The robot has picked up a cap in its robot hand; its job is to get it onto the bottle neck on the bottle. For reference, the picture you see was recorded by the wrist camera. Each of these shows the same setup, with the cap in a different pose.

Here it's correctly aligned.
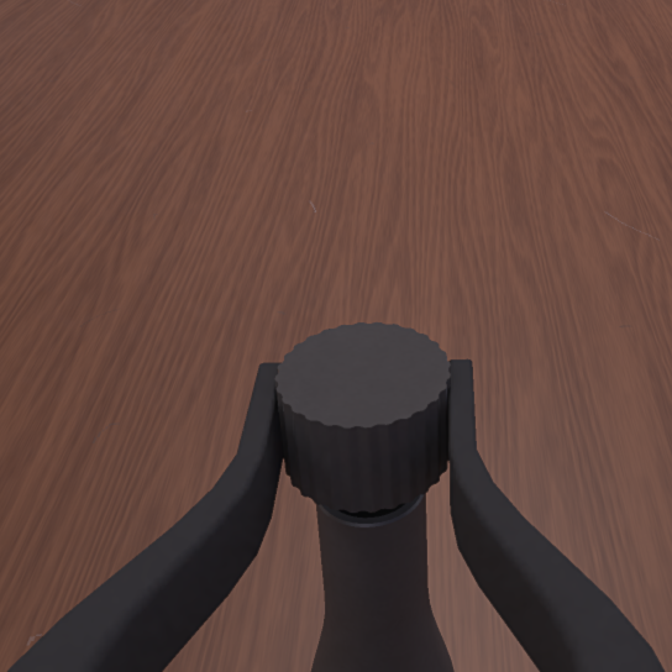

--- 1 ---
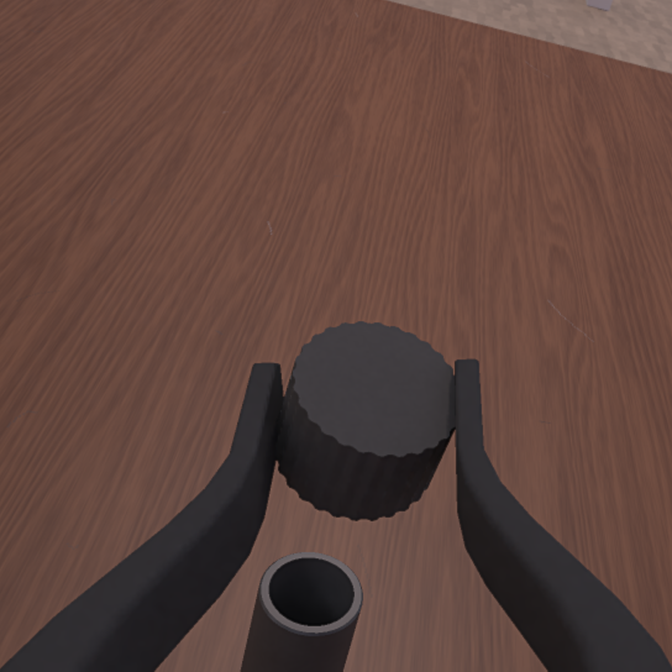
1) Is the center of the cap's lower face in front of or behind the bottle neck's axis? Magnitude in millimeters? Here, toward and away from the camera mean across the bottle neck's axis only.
behind, 2.1 mm

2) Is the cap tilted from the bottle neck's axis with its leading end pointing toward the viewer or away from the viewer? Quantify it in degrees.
away, 10°

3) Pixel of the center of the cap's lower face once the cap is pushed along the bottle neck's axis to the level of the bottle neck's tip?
[321, 580]

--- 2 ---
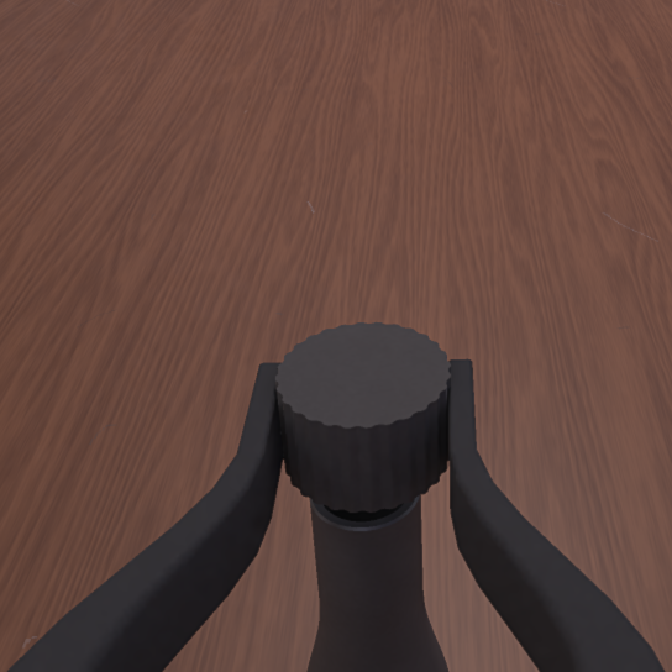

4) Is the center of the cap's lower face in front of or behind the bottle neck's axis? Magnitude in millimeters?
behind, 0.4 mm

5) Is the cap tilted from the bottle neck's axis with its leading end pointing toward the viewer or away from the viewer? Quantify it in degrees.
0°

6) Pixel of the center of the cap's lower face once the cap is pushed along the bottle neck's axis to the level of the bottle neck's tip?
[370, 485]

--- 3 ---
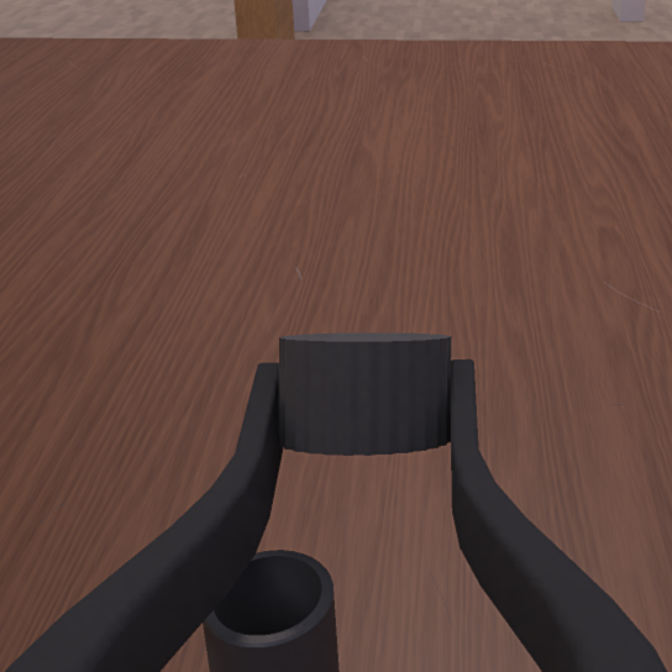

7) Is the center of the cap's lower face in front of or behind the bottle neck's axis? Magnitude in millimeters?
behind, 15.5 mm

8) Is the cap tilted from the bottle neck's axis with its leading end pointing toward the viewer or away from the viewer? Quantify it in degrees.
toward, 28°

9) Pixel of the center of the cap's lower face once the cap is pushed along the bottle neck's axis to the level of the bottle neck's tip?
[367, 488]

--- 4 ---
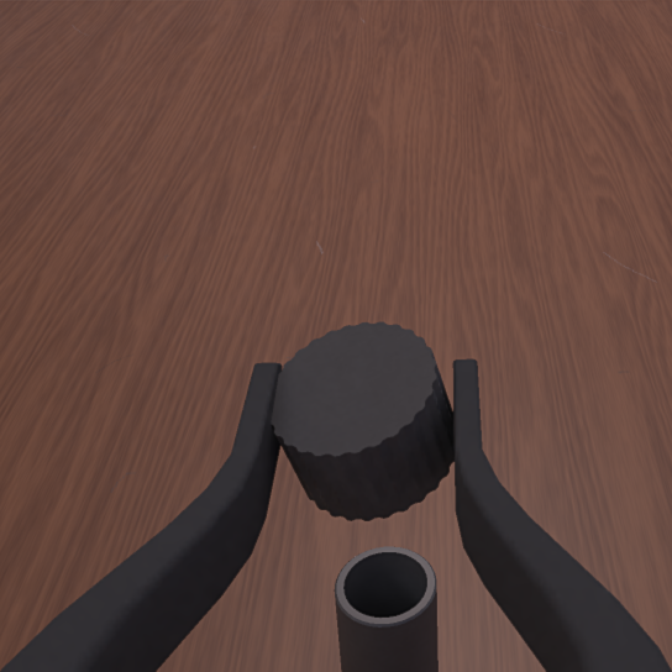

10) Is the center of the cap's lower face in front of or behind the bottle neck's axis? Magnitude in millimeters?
in front, 0.3 mm

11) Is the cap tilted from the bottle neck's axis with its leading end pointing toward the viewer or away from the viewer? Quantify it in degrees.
away, 9°

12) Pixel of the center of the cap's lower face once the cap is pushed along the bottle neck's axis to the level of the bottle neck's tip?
[386, 585]

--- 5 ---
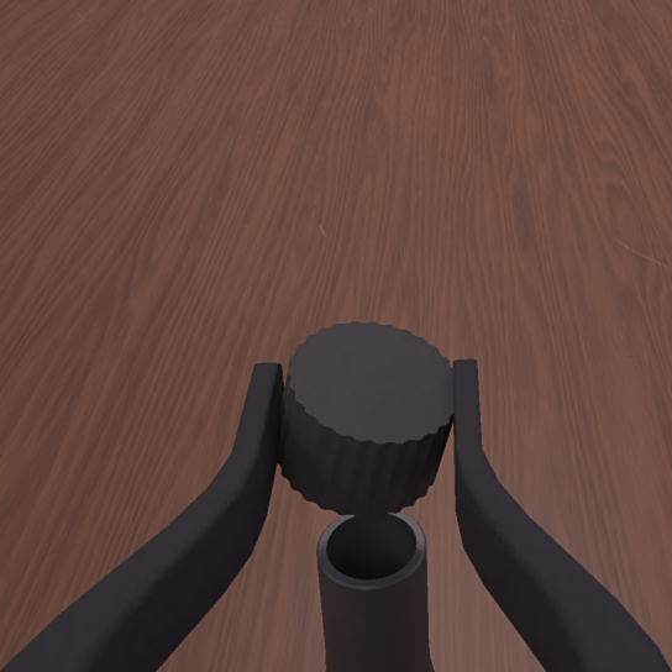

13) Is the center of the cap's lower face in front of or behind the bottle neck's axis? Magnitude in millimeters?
behind, 3.9 mm

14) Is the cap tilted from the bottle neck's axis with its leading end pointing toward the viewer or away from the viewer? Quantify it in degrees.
away, 7°

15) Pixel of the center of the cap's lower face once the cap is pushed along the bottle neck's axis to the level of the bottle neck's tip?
[362, 523]

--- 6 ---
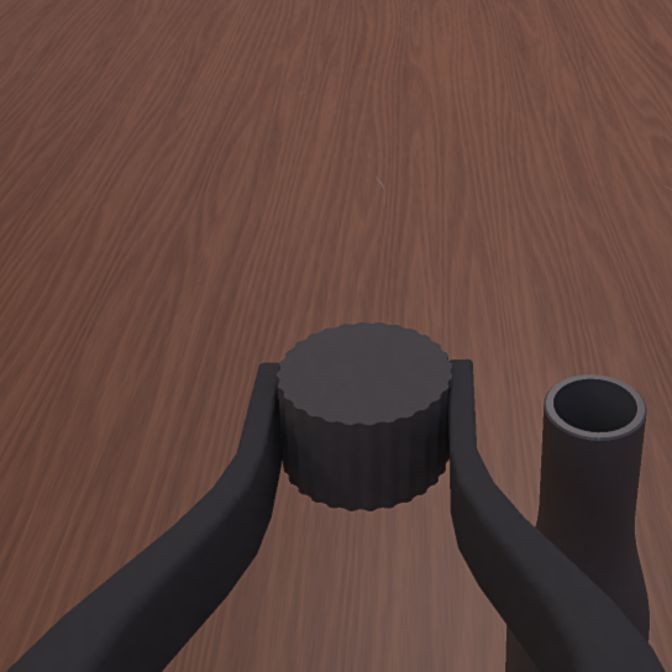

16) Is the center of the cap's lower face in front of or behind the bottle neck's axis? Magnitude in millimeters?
in front, 12.8 mm

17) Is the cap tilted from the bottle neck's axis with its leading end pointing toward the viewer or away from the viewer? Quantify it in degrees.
toward, 2°

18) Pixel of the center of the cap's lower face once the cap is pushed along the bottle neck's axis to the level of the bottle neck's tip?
[367, 466]
